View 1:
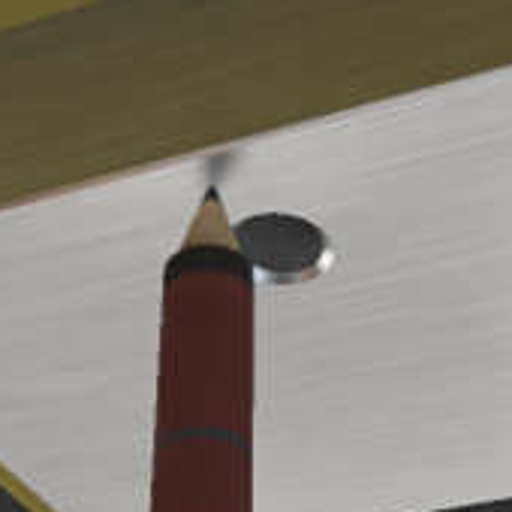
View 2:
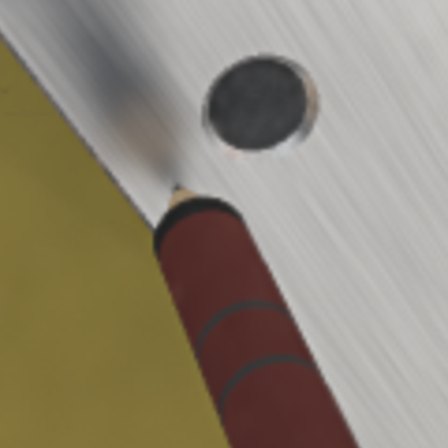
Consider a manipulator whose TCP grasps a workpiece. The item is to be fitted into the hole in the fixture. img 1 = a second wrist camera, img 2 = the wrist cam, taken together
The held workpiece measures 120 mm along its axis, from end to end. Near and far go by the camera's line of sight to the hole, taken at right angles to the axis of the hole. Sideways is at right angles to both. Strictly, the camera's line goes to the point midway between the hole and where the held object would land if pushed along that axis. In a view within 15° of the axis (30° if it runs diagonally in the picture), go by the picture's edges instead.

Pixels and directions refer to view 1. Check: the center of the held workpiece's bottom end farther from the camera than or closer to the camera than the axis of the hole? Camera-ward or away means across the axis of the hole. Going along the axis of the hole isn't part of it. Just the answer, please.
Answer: closer
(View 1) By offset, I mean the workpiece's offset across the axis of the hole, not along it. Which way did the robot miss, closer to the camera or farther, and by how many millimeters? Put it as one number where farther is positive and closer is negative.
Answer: -9 mm
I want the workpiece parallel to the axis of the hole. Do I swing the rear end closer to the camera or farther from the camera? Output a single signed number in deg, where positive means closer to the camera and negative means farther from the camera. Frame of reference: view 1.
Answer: -3
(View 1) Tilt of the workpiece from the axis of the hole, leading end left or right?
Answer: left
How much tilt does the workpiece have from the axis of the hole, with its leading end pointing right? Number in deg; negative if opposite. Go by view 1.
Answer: -4
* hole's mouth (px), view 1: [278, 250]
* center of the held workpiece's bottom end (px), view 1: [212, 188]
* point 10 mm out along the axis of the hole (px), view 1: [271, 324]
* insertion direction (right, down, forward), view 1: [0.02, -0.84, 0.54]
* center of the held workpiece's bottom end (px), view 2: [178, 189]
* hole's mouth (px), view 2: [261, 109]
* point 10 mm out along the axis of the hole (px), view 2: [289, 154]
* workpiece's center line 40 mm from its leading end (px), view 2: [268, 390]
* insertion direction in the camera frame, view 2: [-0.40, -0.48, 0.78]
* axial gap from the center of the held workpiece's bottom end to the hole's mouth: 0 mm
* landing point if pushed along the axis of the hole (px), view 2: [177, 188]
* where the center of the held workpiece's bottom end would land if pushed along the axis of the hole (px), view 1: [212, 187]
